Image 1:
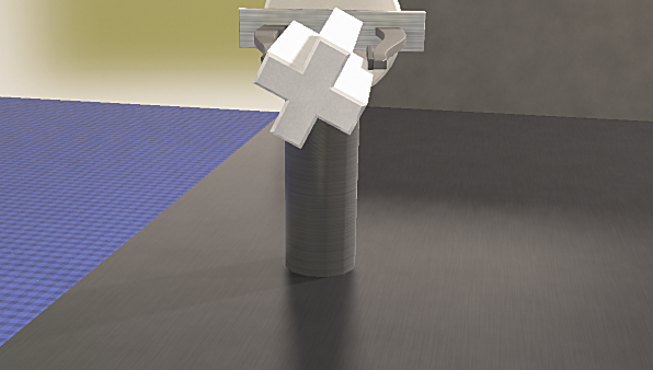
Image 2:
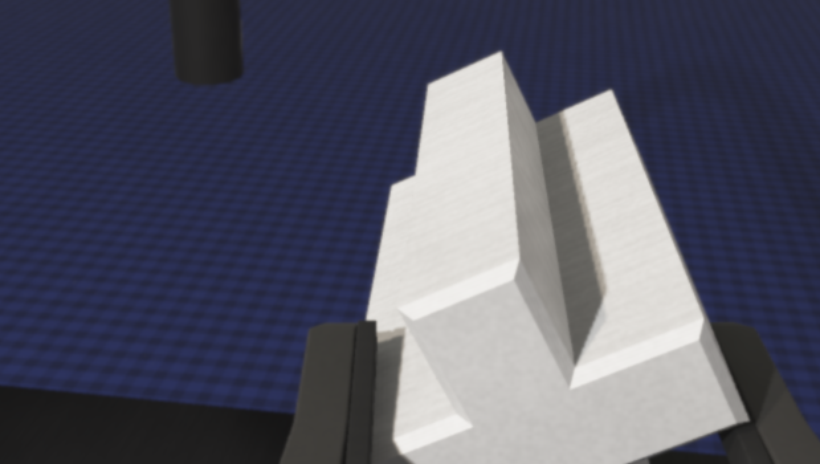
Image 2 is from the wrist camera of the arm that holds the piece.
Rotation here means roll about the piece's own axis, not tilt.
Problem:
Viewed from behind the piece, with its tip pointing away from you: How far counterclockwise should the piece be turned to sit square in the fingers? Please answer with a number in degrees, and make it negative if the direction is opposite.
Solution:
-26.8

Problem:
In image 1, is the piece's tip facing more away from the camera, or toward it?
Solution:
toward

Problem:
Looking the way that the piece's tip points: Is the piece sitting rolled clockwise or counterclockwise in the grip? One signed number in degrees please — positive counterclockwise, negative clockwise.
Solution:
+26.8

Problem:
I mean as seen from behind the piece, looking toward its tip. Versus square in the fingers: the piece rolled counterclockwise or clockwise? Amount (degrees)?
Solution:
26.8 degrees counterclockwise
